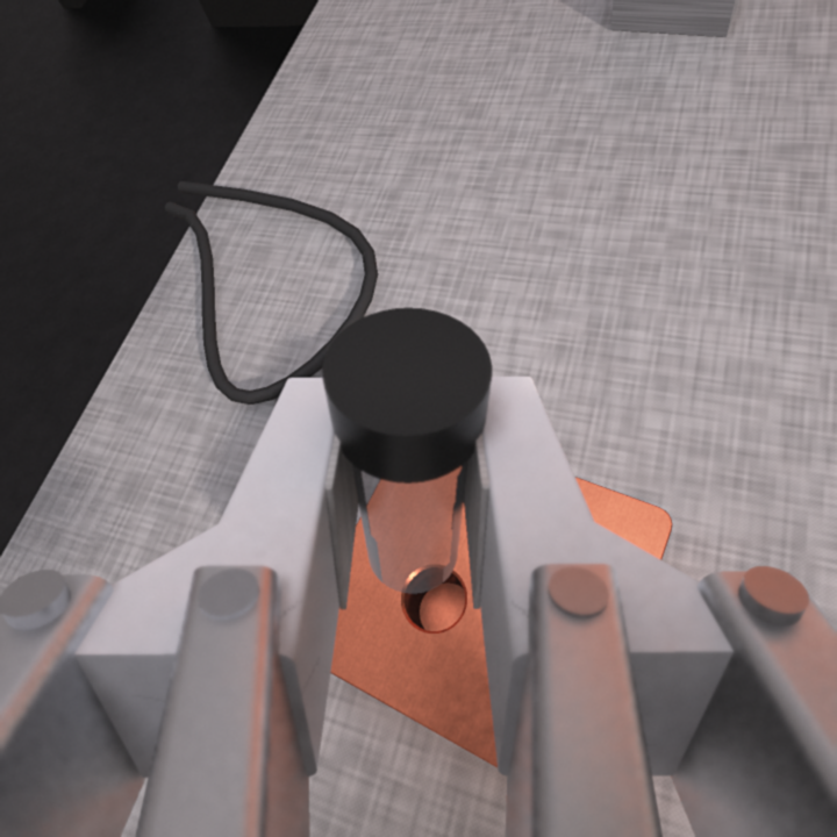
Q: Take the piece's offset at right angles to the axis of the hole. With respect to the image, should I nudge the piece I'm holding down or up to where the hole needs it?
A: up
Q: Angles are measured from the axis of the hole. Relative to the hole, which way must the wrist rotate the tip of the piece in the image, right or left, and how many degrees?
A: Right, 11 degrees
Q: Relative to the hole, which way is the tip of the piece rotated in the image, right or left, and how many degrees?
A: Left, 11 degrees
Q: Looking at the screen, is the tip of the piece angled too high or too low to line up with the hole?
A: Too low
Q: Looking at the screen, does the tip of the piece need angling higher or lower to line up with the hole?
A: Higher
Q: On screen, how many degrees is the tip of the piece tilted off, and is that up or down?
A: 10°, down
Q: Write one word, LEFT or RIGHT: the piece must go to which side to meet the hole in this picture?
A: LEFT
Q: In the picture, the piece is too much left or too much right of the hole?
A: Too much right
